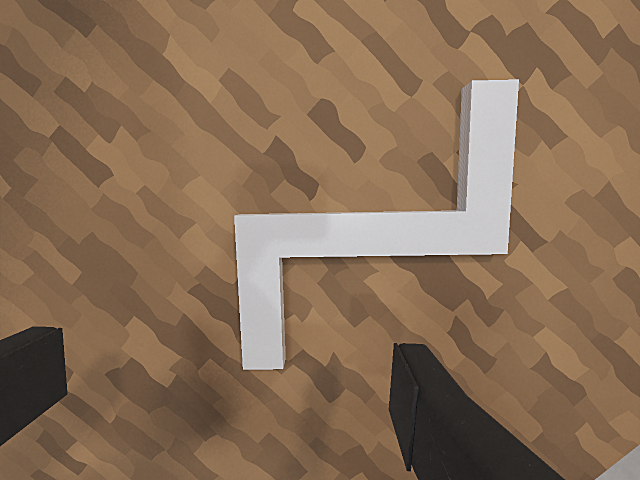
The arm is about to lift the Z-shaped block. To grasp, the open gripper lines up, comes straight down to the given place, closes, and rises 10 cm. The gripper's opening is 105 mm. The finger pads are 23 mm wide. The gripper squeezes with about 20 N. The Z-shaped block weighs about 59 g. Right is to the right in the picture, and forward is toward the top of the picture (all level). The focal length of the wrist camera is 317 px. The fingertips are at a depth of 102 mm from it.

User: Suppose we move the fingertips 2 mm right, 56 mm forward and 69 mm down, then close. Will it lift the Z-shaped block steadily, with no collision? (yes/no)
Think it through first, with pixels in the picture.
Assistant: Open fingertips: (167, 188) and (371, 197)
Their height above the table: 8 mm
Way in: a finger hits the Z-shaped block at (372, 213).
Answer: no
